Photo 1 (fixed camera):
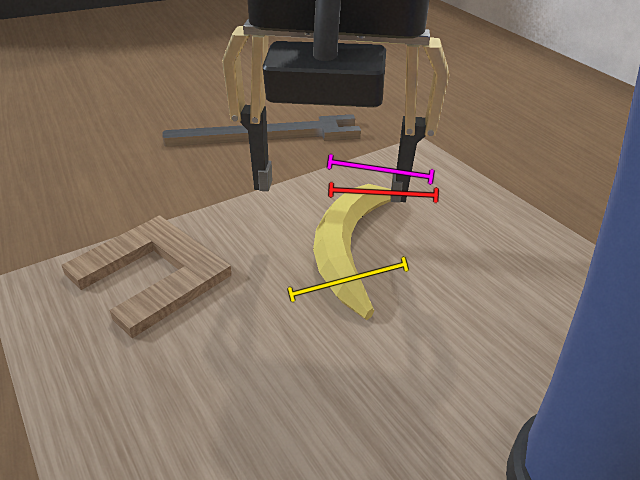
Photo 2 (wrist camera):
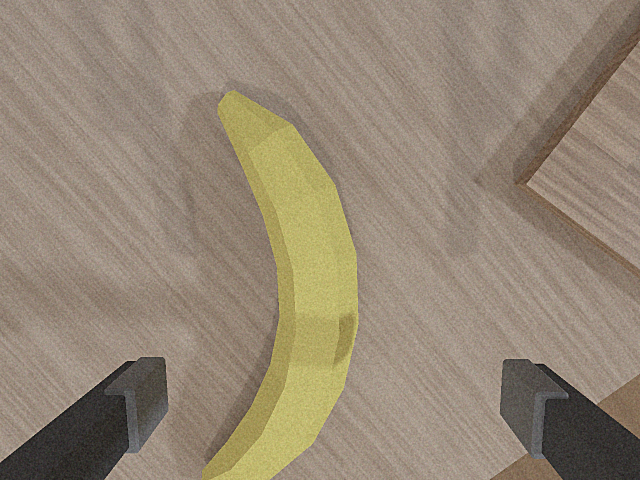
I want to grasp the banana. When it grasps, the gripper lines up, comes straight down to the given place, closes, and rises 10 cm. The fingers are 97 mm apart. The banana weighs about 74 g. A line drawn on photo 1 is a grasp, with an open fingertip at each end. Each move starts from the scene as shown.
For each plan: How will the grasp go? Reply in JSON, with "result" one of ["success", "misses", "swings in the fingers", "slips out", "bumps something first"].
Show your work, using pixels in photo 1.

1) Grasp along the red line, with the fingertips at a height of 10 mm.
Open fingertips: (331, 189) and (435, 195)
Way in: clear.
The fingers overlap it by 11 mm from their tips.
They meet a corner or a slope.
That's too steep for friction to hold.
Answer: {"result": "slips out"}

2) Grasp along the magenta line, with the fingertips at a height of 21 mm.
Open fingertips: (330, 161) and (431, 176)
Way in: clear.
Between the pads: nothing. They close 21 mm to the side of it.
Answer: {"result": "misses"}
